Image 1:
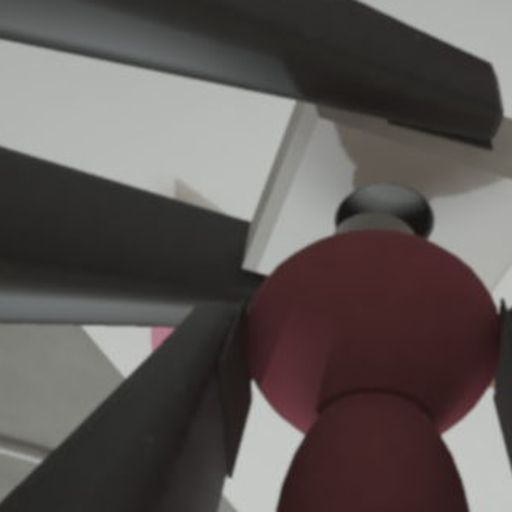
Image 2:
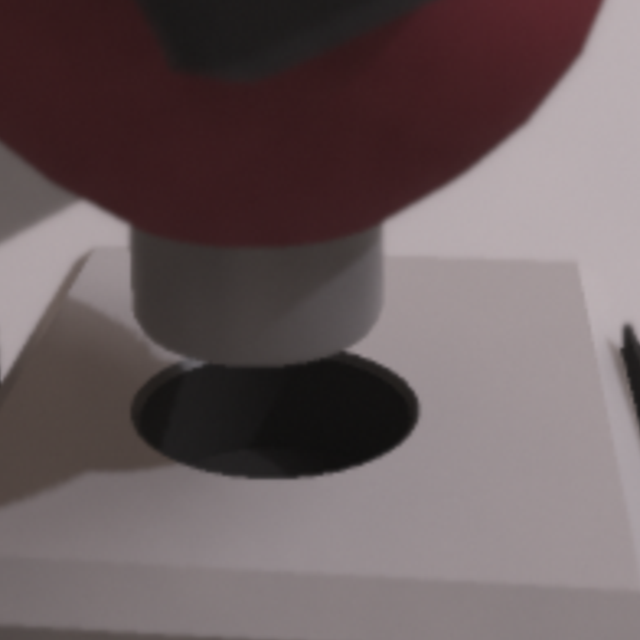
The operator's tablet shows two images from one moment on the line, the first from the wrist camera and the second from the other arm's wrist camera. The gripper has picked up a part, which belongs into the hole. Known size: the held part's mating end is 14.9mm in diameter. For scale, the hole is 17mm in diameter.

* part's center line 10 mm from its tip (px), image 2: (255,154)
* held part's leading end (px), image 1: (373,243)
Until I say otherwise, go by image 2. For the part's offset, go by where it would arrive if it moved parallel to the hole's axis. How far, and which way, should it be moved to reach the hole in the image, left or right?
1.0 mm right
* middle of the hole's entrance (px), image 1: (384,222)
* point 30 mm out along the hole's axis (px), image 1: (386,353)
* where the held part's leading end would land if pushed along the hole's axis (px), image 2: (259,422)
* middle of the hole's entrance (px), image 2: (275,405)
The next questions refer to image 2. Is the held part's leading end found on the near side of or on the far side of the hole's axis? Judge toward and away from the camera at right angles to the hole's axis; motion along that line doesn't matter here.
near side
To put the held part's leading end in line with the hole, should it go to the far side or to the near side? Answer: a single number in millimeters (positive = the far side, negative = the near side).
+2.3
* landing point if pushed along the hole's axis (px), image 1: (373,216)
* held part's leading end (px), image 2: (257,314)
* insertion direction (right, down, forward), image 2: [0.00, 0.94, 0.33]
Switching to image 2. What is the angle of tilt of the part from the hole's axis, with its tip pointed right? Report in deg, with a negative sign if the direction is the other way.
0
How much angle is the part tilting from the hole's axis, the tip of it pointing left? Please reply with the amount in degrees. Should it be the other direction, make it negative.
0
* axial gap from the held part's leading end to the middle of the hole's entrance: 7.3 mm
